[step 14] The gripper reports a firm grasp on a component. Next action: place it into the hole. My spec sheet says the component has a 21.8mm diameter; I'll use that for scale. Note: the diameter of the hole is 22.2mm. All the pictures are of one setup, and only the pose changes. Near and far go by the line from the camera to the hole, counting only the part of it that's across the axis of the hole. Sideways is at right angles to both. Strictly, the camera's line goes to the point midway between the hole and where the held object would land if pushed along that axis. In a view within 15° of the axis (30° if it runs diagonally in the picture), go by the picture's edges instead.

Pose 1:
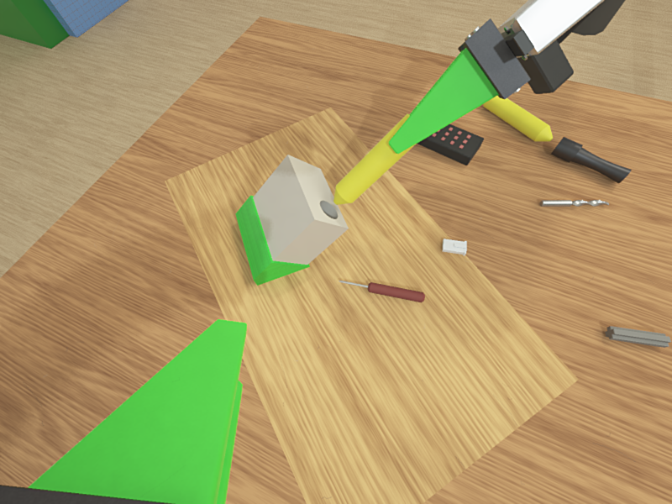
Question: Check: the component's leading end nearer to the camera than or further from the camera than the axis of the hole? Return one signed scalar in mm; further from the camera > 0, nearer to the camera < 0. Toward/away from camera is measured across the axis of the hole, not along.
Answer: 5

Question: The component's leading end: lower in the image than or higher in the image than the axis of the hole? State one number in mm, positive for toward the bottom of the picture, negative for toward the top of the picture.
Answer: -1

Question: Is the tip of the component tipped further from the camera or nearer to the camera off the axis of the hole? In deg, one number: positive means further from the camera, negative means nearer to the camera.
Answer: 0
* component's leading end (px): (335, 202)

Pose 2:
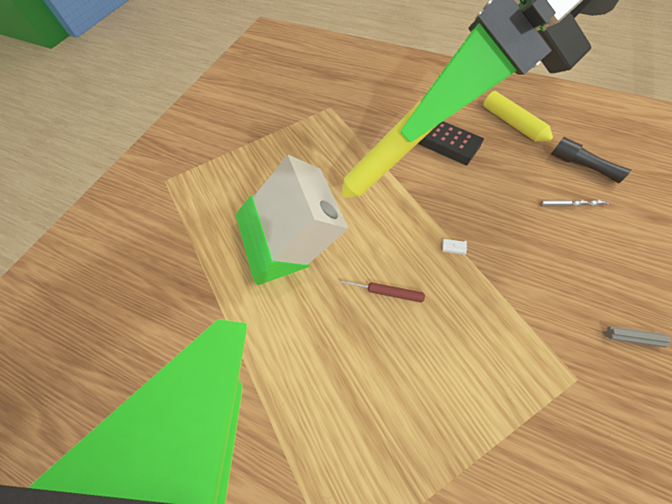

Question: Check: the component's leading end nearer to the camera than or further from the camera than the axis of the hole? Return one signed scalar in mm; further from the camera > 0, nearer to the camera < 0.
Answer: 0

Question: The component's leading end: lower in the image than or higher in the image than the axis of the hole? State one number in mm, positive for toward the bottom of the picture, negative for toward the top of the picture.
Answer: 0

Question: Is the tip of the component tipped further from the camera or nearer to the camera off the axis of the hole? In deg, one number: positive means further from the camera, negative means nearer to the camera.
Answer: 0
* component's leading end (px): (343, 195)

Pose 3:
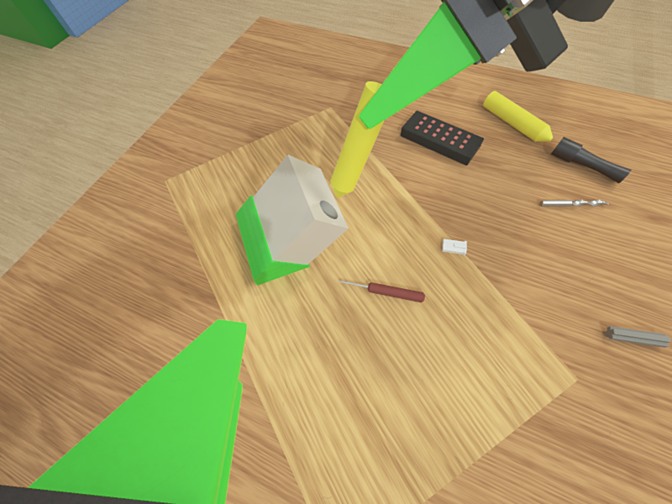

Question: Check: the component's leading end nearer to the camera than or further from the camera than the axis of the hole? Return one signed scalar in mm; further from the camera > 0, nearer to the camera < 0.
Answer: 0

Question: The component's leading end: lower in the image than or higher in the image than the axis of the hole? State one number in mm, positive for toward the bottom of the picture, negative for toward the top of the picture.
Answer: -4

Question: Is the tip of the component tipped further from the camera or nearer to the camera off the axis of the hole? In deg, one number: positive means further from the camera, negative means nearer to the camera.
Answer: 16
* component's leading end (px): (337, 195)

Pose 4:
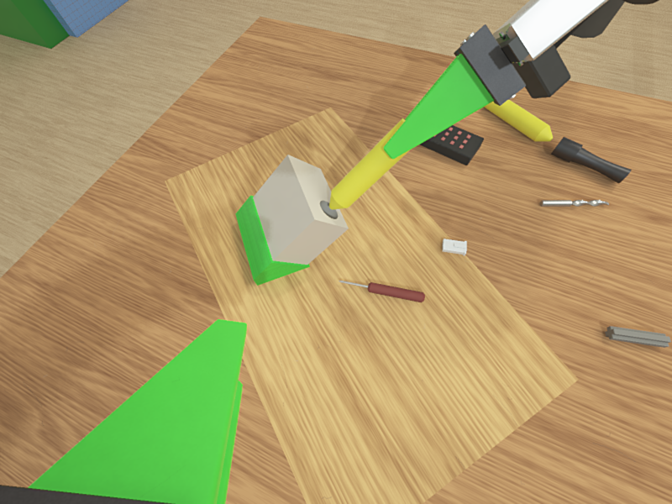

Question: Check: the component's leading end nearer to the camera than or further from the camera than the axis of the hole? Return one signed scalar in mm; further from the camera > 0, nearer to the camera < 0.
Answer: 0

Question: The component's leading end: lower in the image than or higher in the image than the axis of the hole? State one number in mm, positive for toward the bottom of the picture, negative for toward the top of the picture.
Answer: 0

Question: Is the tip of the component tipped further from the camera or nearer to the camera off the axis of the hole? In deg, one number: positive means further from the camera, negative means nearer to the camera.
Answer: 0
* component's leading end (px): (331, 207)

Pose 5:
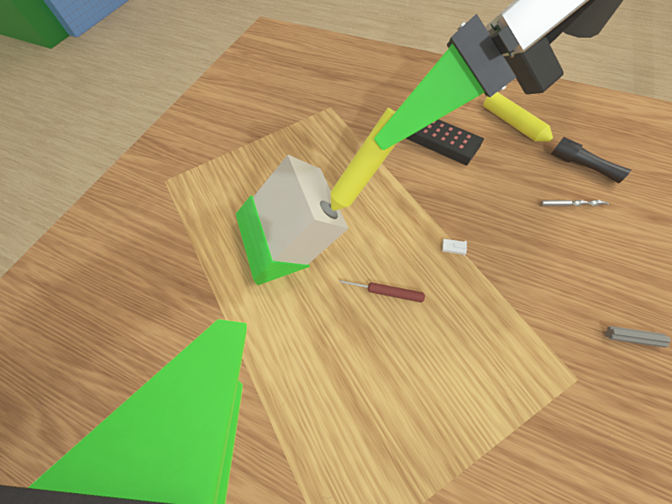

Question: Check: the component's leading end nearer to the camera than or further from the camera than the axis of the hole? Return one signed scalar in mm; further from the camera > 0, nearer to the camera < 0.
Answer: 0

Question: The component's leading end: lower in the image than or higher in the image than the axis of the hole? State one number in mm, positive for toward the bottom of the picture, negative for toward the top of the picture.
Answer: 2

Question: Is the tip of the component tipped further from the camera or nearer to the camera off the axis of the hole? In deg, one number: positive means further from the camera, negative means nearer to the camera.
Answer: 1
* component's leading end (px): (333, 209)

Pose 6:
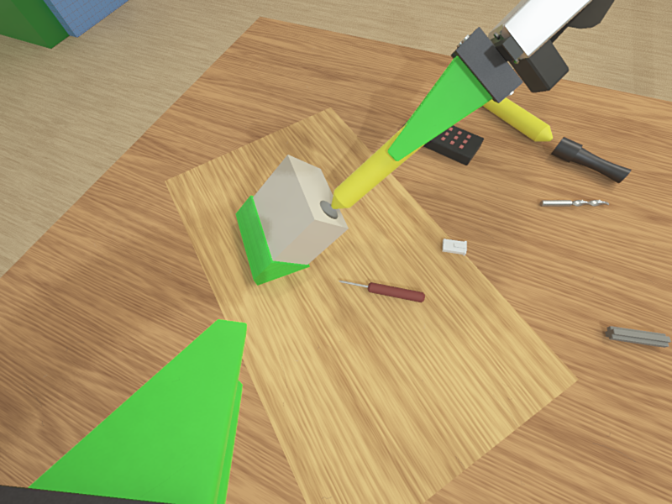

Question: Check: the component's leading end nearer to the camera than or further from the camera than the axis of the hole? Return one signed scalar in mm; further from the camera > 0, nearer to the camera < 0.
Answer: 5

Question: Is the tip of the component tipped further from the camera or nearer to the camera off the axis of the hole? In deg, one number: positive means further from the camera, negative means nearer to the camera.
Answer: -2
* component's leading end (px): (332, 207)

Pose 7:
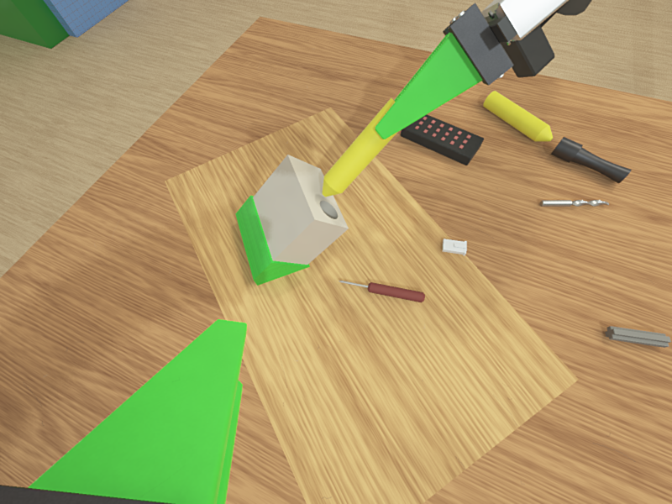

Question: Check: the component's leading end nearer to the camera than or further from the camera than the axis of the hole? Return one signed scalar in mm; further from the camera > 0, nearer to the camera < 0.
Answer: 0

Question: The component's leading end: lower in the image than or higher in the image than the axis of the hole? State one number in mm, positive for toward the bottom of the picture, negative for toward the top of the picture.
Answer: -13

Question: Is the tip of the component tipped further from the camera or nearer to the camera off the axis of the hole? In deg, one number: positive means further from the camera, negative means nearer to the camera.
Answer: -6
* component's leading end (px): (324, 195)

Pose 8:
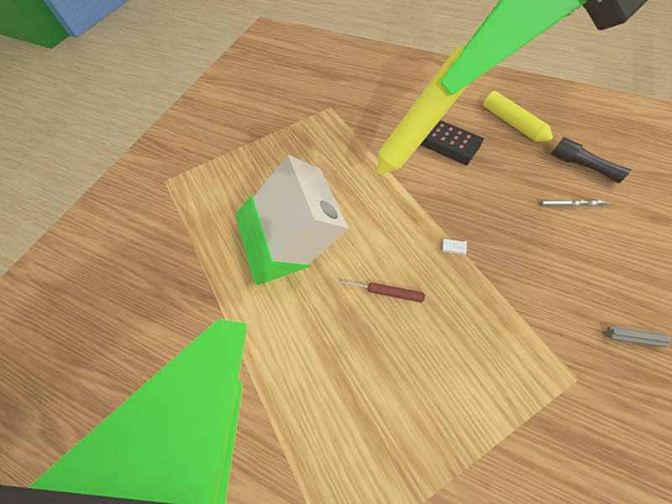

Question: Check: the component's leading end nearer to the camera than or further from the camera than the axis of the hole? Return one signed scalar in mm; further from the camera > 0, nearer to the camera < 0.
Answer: -8

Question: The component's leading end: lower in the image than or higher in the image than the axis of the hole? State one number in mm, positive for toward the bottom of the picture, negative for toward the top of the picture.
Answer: 7

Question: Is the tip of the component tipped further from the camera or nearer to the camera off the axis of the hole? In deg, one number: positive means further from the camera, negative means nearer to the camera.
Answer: 2
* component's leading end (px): (379, 172)
